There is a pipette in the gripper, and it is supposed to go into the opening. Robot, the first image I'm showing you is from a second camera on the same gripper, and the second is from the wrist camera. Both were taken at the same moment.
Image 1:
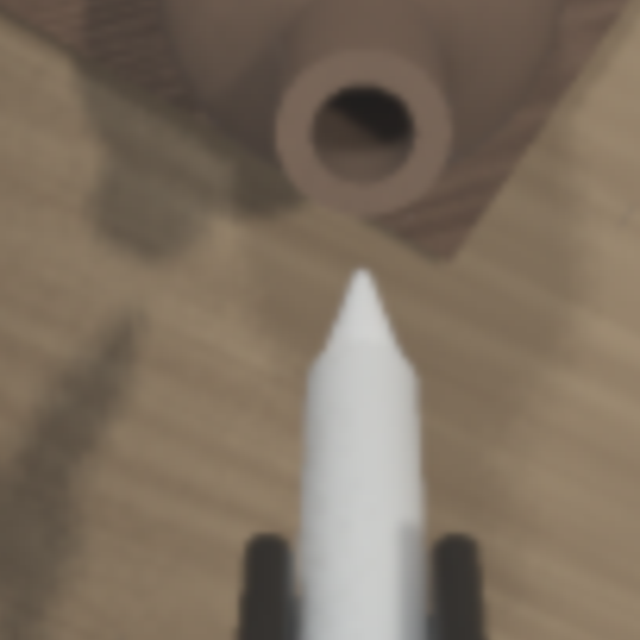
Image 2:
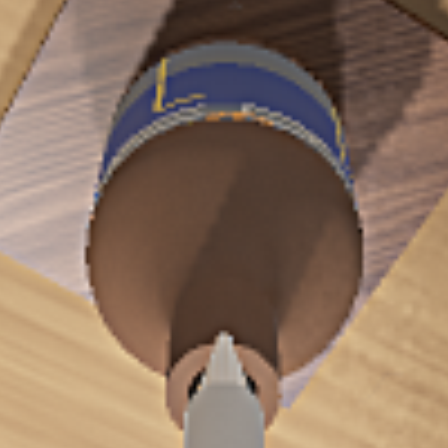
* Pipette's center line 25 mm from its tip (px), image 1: [362, 410]
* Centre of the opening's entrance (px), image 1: [363, 134]
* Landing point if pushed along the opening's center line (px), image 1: [361, 252]
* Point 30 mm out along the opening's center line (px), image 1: [365, 269]
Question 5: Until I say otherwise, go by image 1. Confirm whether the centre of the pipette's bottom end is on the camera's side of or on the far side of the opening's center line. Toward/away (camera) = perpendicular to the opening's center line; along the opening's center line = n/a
Far side
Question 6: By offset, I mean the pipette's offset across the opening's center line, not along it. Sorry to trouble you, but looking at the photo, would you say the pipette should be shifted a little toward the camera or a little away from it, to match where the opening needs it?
toward
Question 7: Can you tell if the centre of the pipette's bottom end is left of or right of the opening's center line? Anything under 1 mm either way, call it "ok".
ok
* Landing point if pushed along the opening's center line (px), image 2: [224, 318]
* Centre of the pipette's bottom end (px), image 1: [362, 279]
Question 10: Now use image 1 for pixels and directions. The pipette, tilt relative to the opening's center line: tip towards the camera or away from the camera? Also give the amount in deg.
1 degree towards
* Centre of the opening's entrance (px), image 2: [223, 395]
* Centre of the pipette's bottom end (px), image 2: [223, 339]
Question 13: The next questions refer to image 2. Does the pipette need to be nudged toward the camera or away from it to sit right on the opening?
Away from it
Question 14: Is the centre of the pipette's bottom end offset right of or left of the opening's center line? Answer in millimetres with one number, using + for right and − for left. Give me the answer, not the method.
0.0
